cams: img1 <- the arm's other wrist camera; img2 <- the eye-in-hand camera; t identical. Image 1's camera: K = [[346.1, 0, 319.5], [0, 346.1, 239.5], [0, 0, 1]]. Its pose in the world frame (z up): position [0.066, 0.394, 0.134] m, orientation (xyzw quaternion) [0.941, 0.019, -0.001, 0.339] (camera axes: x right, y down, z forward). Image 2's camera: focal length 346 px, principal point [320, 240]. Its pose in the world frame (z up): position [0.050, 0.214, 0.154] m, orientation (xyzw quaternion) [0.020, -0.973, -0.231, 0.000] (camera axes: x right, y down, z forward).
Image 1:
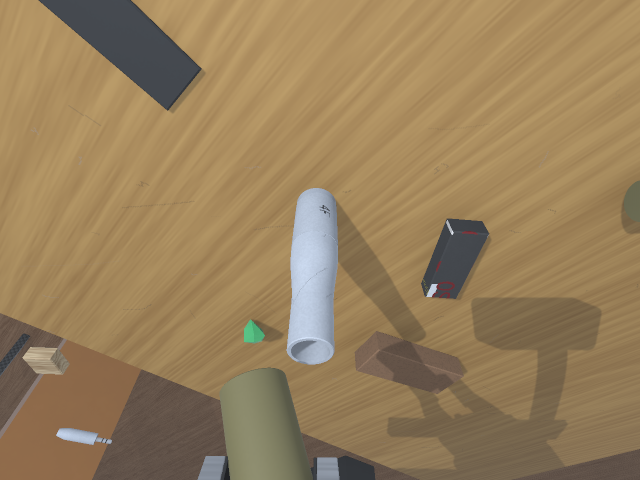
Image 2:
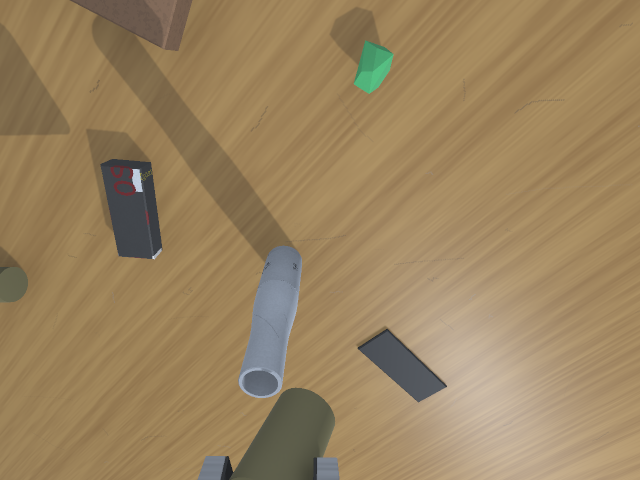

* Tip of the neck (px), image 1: [310, 352]
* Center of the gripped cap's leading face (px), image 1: [253, 384]
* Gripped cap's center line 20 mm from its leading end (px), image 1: [269, 467]
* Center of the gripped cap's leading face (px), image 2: [306, 412]
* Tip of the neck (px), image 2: [260, 383]
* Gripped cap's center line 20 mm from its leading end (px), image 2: [275, 476]
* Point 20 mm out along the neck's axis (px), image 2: [247, 445]
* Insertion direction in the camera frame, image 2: [0.01, -0.45, 0.89]
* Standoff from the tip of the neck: 10.1 mm
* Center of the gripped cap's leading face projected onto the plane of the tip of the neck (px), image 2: [307, 383]
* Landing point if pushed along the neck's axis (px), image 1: [259, 351]

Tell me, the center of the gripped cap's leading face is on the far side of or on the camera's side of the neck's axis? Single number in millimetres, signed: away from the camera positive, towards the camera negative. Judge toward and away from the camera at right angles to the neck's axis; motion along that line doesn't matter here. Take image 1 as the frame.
1.9

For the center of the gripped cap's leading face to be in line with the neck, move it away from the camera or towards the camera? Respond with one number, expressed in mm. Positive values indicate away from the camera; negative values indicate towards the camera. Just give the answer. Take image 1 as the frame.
-1.9

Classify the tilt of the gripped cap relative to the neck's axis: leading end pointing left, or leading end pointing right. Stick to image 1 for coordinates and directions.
Left

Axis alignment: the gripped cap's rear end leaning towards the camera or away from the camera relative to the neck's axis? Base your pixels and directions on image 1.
Away

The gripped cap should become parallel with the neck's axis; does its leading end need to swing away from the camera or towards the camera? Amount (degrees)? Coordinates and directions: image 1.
Away, 4°

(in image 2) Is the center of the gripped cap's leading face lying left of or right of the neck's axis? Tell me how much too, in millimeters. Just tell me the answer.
Right, 14.9 mm
